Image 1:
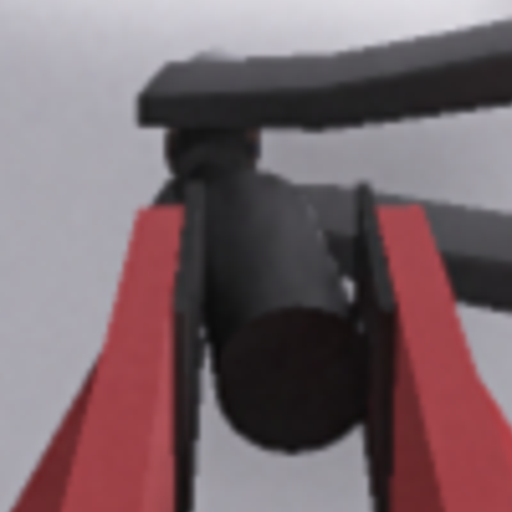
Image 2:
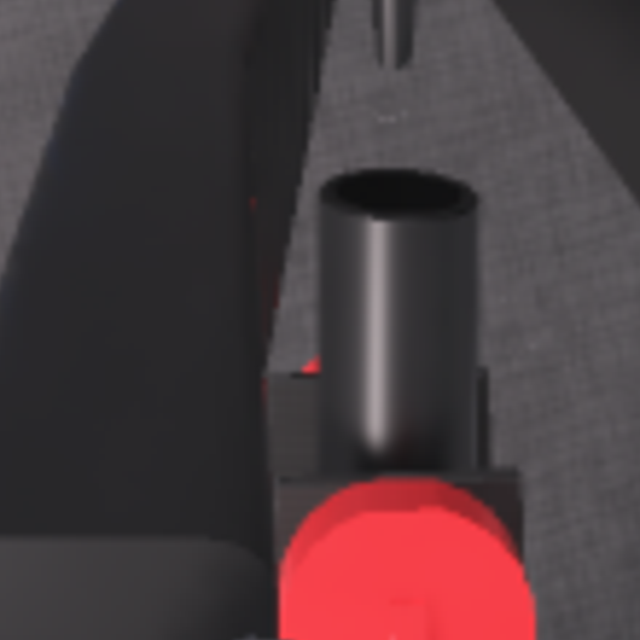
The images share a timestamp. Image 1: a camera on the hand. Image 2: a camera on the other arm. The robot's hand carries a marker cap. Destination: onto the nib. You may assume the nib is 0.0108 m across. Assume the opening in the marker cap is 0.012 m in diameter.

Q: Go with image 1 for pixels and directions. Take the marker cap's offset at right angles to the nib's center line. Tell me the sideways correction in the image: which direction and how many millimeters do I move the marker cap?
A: Left, 5.6 mm
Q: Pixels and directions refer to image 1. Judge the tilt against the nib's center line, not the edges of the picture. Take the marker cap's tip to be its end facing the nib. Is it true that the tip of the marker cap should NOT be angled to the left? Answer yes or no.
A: yes
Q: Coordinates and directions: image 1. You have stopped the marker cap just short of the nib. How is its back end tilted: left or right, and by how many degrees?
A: Right, 5°
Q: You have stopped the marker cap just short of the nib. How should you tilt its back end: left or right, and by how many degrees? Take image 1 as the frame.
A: Left, 5°
